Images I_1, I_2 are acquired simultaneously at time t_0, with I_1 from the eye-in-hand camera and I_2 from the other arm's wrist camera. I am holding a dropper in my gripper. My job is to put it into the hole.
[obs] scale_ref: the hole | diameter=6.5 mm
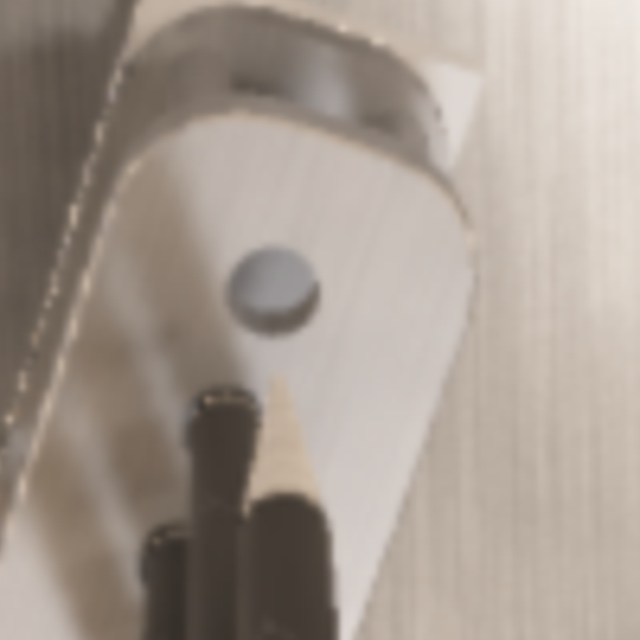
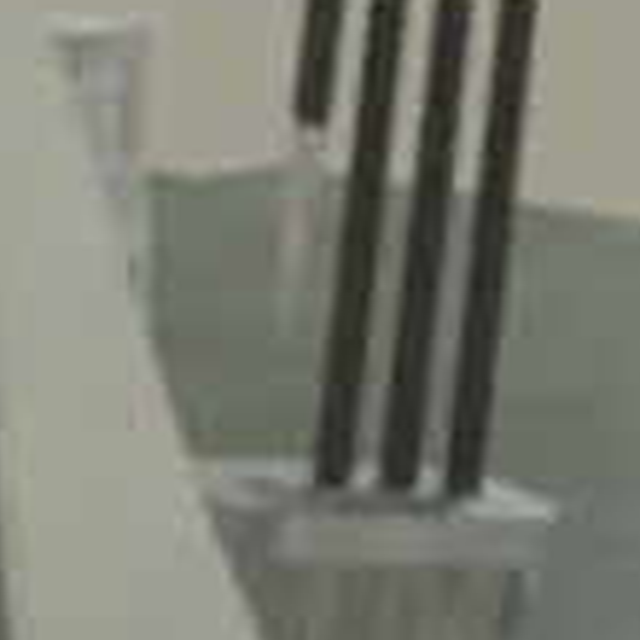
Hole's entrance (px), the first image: [273, 292]
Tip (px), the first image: [278, 381]
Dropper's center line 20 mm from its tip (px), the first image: [283, 483]
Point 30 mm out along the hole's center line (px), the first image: [282, 429]
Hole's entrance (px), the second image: [262, 485]
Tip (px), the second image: [282, 340]
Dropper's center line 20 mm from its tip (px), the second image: [301, 188]
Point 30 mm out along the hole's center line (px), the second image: [290, 254]
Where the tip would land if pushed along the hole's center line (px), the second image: [265, 485]
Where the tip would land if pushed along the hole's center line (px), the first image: [273, 299]
